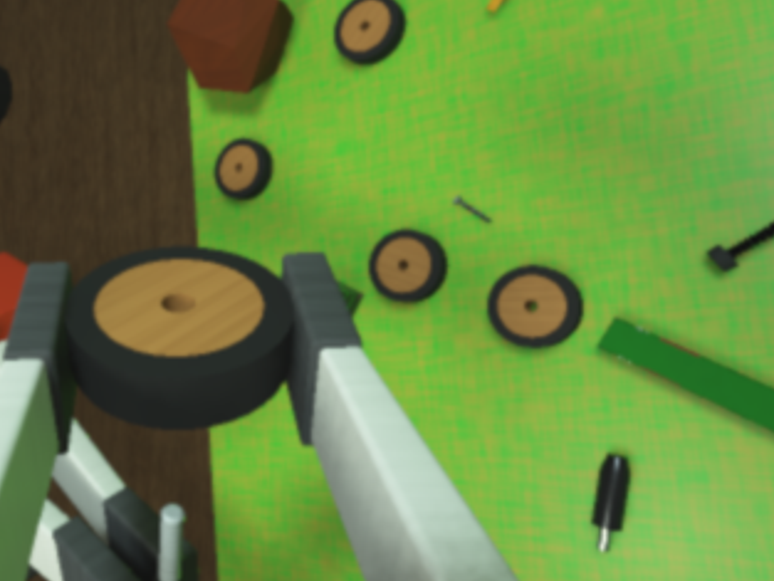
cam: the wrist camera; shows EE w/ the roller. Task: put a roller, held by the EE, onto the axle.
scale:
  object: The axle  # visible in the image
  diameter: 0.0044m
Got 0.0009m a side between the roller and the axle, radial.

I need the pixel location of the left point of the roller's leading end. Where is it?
[73, 354]
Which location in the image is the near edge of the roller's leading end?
[175, 434]
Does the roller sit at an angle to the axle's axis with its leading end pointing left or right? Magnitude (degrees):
right, 4°
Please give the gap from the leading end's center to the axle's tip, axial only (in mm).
30.2 mm
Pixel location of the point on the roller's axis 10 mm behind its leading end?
[178, 311]
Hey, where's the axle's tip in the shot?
[172, 511]
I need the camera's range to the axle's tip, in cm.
14.3 cm
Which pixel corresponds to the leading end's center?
[179, 355]
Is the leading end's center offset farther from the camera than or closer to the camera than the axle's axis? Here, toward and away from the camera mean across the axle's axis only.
farther
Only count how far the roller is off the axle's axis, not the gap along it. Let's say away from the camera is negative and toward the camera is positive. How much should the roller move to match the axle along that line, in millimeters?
+11.3 mm
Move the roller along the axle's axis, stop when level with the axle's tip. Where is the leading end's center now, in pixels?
[174, 467]
